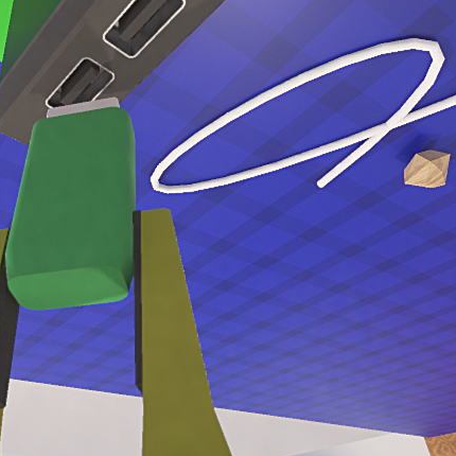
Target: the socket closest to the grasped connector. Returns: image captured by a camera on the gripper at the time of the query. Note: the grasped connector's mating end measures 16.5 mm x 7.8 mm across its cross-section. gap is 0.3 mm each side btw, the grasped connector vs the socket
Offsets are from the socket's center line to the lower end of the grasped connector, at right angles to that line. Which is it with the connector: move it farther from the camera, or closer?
Move it closer to the camera, 1.1 mm.

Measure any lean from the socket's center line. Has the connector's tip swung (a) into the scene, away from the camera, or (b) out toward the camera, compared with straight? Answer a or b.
a

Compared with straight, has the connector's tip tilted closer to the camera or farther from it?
Farther from the camera.

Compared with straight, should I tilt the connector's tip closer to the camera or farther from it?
Closer to the camera.

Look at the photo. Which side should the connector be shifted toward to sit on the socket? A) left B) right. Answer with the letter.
A

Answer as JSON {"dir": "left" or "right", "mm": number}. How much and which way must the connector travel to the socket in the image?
{"dir": "left", "mm": 1.8}

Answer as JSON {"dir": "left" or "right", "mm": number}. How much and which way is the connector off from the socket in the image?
{"dir": "right", "mm": 1.8}

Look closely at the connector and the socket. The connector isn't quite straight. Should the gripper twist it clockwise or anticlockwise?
anticlockwise

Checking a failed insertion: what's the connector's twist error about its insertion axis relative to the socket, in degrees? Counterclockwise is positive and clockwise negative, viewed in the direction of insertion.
-38.9°

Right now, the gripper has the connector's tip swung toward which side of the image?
Right

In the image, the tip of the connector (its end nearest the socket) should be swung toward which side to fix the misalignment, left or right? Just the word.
left

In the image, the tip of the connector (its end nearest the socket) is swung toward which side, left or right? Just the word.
right
